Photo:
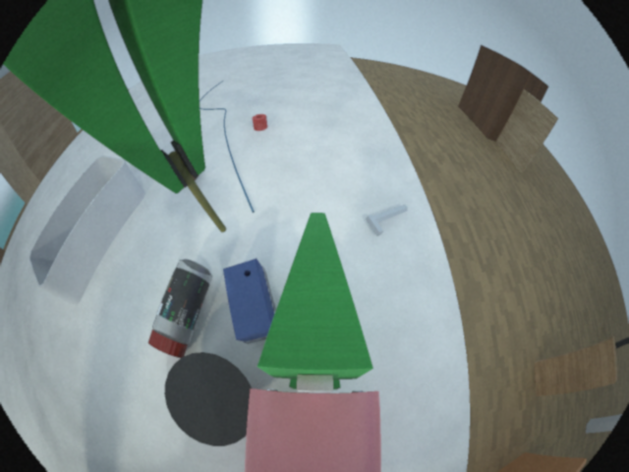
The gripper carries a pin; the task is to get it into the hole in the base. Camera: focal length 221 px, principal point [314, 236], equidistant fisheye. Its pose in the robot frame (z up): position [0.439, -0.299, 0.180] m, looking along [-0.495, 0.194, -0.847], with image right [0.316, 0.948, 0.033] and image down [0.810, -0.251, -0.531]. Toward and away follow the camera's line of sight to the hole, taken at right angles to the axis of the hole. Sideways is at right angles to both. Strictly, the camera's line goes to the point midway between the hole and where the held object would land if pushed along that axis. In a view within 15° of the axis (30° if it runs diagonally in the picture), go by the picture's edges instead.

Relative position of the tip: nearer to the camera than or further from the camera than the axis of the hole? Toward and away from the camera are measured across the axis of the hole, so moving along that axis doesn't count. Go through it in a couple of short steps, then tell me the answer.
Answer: Tip at [223, 229], hole at [247, 273]
Gap along the axis ≈ 42.4 mm
Pushed straight in, it lands at [245, 259]
Its miss has a component of 11.7 px further from the camera
Scale that way ≈ 1.15 px/mm
Offset = 11.7 / 1.15 = 10.2 mm
So: Further
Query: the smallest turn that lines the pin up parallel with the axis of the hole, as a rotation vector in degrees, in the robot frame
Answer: [-1, 0, 0]
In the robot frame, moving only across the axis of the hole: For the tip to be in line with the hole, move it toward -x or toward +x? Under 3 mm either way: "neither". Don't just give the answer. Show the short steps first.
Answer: Move to the right ≈ -5.7 mm, along [-0.43, 0.90, 0.08]
Move further from the camera ≈ -10.2 mm, along [-0.90, -0.43, -0.04]
x: -5.7 × -0.43 + -10.2 × -0.9 = 11.6 mm
So: +x
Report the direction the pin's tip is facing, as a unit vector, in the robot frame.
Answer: [-0.01, 0.10, -0.99]
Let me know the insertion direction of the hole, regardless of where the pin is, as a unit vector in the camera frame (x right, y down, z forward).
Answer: [0.06, 0.50, 0.86]
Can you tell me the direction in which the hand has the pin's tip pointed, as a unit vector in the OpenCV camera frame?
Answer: [0.06, 0.50, 0.87]
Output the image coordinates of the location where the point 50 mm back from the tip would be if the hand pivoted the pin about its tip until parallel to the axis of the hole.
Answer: [183, 170]
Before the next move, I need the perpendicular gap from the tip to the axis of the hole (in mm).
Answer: 11.7 mm
